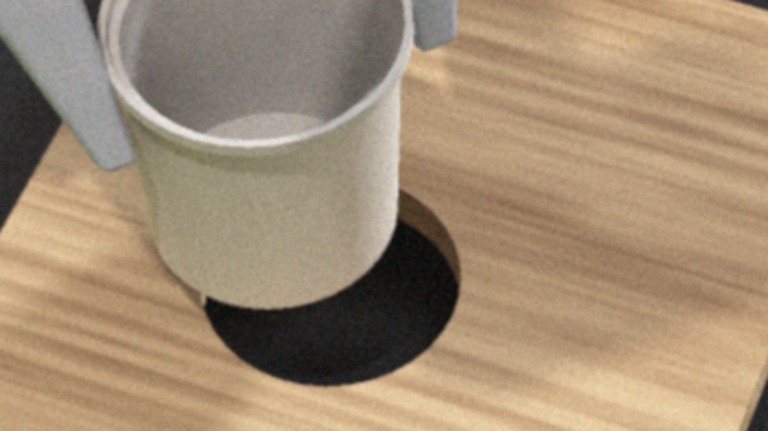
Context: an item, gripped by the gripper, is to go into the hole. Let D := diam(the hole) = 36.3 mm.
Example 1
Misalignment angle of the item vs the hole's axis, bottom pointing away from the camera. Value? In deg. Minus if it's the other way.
-1

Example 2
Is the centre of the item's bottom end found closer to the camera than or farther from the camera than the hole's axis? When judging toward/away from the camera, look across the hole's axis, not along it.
farther

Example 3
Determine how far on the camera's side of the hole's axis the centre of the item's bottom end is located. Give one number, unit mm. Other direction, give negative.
-3.7

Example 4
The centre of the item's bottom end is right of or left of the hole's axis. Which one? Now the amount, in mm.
7.1 mm left

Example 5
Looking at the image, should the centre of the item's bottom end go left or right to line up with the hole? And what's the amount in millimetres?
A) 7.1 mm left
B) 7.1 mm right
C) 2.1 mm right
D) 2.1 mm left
B

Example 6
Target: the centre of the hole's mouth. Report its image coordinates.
(330, 278)

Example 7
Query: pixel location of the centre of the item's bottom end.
(273, 208)

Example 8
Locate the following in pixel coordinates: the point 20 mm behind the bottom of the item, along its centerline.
(264, 115)

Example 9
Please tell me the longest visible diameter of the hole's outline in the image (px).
261

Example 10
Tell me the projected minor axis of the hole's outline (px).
211

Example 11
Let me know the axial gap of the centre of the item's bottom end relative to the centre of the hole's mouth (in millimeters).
12.3

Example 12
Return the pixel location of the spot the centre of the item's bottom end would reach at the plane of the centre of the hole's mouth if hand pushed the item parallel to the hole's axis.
(277, 260)

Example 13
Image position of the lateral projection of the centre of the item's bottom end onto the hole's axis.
(327, 225)

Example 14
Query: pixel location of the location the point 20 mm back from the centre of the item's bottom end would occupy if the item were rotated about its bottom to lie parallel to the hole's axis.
(265, 117)

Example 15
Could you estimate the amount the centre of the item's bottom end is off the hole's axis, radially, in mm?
8.0
